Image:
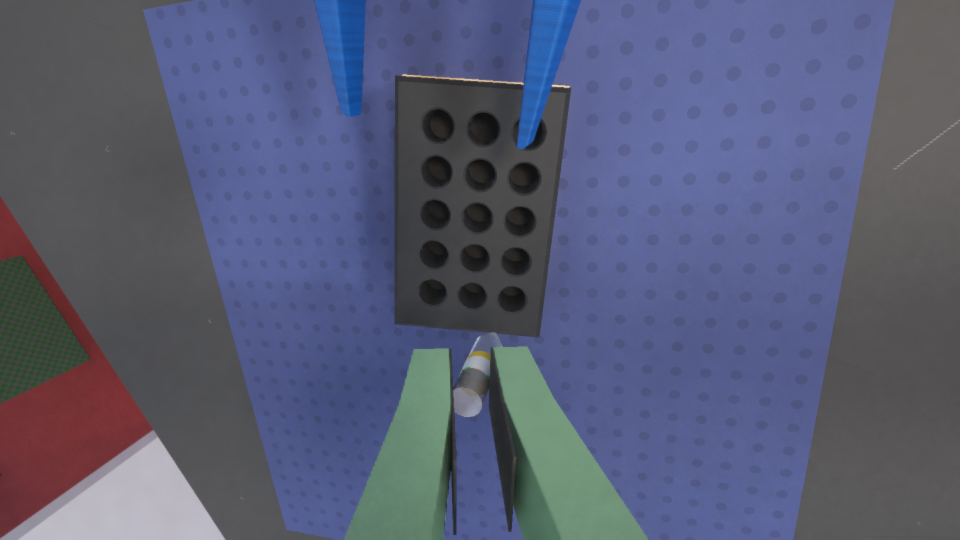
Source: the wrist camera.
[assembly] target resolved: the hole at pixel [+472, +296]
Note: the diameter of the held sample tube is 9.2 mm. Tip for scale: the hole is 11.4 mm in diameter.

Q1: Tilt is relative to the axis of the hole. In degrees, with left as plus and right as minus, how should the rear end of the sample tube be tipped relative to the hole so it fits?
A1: -9°
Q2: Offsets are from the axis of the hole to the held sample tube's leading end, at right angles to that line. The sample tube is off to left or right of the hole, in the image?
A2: Right
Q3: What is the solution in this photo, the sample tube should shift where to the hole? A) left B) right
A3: A
